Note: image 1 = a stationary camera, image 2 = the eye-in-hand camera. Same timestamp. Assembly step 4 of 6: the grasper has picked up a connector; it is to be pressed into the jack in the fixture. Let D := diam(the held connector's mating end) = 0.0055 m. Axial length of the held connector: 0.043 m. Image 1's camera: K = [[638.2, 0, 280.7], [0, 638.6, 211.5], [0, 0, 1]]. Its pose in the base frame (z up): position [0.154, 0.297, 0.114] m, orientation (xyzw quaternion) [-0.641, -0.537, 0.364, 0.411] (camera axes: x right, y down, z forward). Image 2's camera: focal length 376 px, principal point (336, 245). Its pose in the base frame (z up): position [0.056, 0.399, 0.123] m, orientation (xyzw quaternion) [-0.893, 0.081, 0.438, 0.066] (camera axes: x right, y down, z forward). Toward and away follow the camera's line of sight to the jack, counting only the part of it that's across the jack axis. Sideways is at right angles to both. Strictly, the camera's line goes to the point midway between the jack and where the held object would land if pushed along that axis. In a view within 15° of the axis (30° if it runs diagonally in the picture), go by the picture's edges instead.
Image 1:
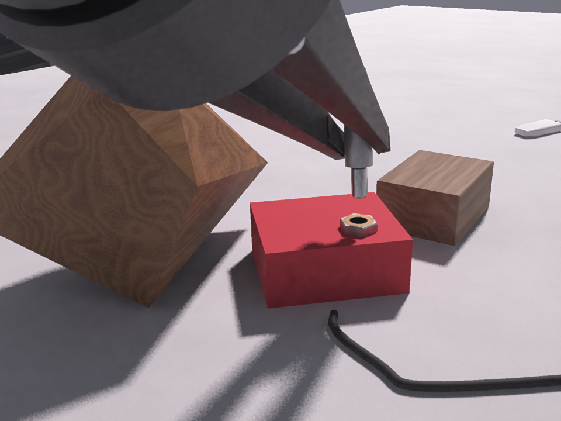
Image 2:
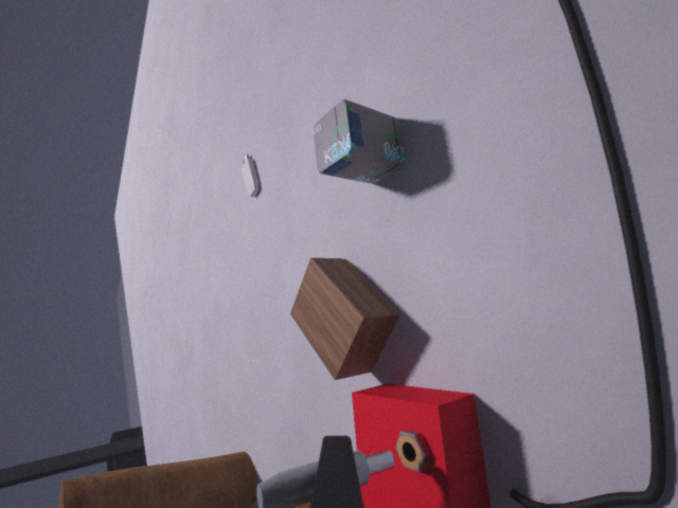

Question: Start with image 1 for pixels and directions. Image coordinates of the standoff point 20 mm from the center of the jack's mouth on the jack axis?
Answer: (359, 165)
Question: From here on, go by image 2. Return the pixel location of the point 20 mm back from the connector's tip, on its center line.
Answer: (335, 474)
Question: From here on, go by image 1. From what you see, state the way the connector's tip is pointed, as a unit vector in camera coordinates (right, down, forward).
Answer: [0.05, 0.98, 0.21]
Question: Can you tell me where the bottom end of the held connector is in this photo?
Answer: (359, 197)
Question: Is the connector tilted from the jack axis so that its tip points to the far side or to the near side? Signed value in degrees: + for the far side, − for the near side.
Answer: -11
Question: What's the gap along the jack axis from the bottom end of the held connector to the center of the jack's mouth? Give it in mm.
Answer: 8 mm
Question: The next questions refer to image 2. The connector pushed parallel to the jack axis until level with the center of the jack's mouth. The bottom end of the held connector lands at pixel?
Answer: (408, 451)
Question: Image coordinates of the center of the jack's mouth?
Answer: (409, 451)
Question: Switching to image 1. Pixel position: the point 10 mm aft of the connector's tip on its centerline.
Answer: (358, 168)
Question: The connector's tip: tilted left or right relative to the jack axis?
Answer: Right
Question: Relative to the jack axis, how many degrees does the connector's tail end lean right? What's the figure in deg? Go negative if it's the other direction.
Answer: -3
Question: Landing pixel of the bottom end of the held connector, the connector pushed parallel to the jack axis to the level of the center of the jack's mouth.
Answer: (359, 220)
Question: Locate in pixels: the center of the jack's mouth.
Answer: (358, 220)
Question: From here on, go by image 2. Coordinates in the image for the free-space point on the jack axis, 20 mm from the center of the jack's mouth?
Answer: (364, 470)
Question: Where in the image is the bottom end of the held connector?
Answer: (391, 458)
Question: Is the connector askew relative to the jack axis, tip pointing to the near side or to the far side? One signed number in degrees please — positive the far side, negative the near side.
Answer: -10
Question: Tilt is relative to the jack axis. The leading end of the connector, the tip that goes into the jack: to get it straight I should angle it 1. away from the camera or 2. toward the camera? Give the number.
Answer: 1
